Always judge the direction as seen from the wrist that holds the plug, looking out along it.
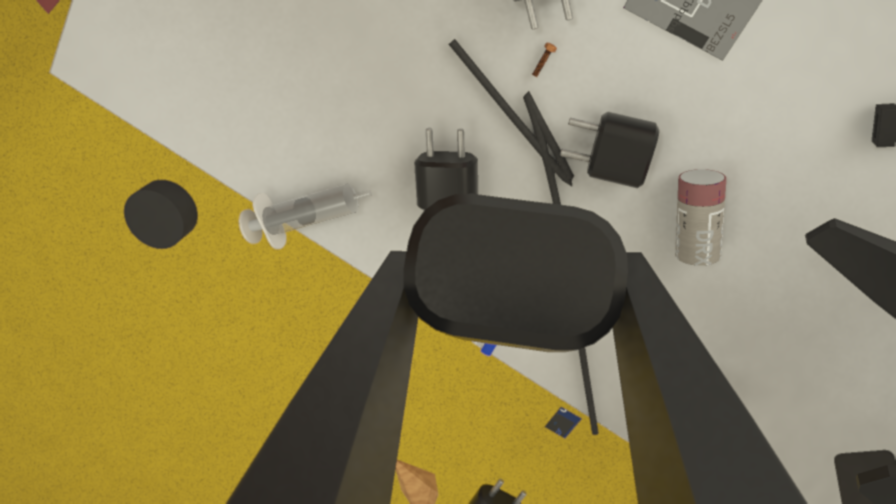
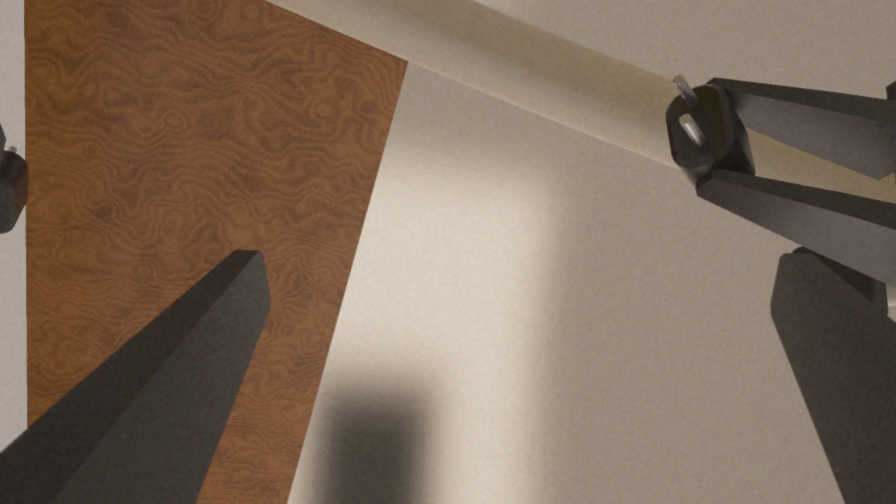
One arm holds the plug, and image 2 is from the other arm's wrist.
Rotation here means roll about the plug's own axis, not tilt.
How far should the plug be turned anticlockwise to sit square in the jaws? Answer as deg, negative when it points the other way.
7
